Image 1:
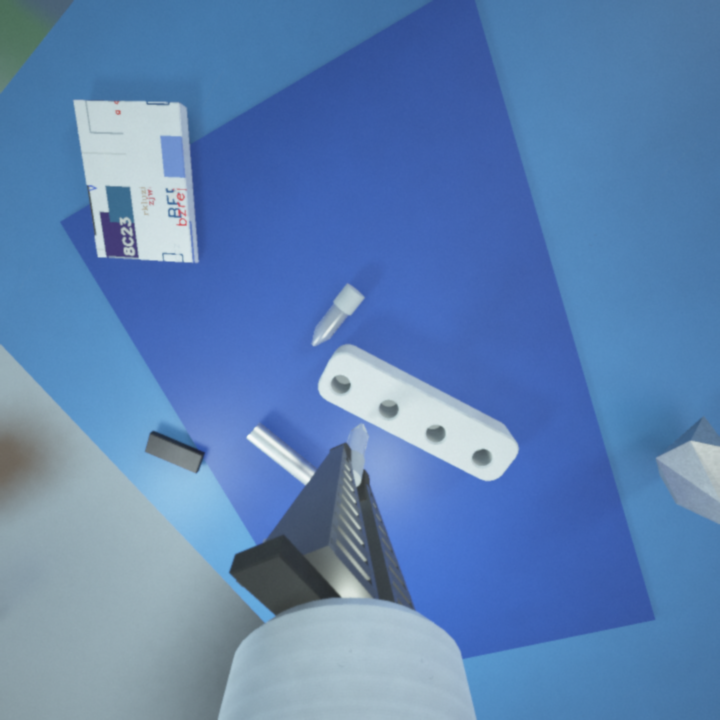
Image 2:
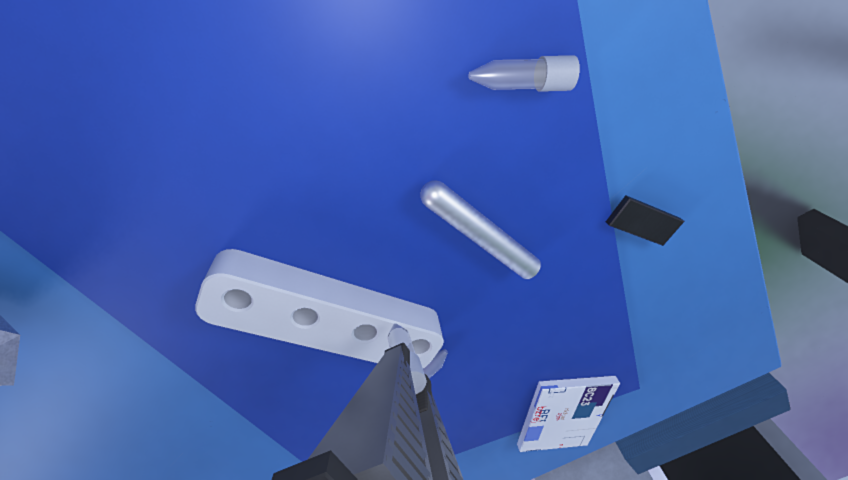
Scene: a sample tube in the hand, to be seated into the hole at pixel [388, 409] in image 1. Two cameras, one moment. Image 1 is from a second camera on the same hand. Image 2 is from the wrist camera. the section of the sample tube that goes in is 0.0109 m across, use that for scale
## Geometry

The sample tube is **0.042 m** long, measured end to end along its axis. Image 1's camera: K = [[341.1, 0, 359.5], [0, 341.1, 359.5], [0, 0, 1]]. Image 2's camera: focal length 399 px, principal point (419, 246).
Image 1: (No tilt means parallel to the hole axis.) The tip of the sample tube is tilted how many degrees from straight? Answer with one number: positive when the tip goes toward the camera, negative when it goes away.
+10.6°

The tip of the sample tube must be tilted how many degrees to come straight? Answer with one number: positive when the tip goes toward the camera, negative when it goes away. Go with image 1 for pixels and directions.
-10.6°

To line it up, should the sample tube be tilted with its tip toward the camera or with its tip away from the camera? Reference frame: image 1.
Tilt it 10.6° with its tip away from the camera.

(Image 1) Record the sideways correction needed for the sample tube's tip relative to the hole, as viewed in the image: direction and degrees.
Left, 3.8°

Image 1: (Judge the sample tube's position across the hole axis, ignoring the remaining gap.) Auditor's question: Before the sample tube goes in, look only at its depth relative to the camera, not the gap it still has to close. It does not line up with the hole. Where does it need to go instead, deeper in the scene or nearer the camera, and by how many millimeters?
Nearer the camera, 10.0 mm

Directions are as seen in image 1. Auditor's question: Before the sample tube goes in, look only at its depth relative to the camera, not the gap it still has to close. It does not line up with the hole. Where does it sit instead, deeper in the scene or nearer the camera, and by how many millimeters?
Deeper in the scene, 10.0 mm

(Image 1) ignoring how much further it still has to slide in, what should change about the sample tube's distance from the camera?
make it closer

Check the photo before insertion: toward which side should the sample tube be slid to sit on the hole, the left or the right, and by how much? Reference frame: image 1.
The right, 15.0 mm
